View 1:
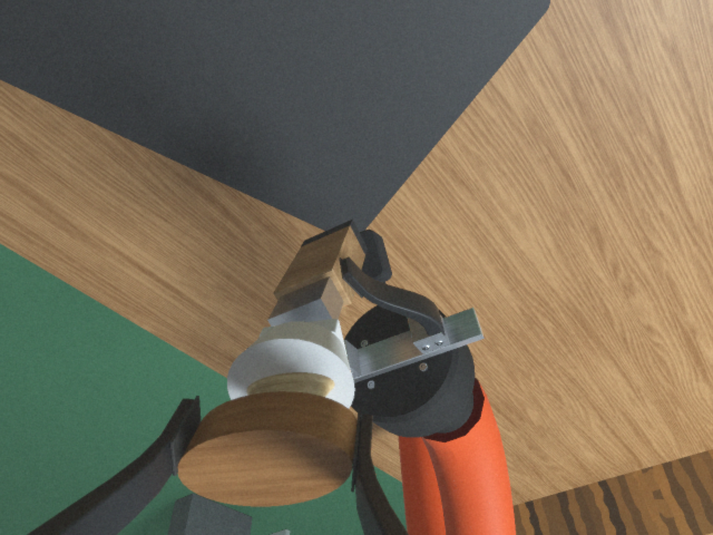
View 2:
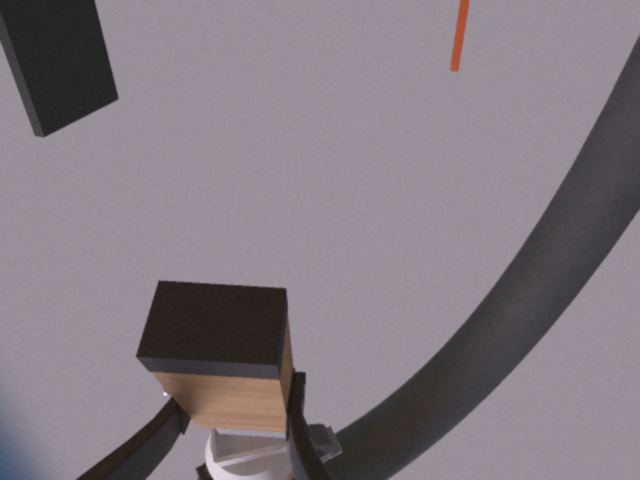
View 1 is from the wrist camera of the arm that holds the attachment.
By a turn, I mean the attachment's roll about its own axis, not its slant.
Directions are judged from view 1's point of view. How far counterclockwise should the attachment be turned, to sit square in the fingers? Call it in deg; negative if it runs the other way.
-14.2

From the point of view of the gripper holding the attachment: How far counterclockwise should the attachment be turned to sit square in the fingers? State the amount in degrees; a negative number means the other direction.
-14.2

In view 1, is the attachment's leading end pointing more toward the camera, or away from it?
away

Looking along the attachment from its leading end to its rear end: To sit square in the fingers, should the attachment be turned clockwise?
no

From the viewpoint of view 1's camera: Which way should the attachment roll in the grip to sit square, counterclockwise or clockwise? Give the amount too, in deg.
14.2° clockwise
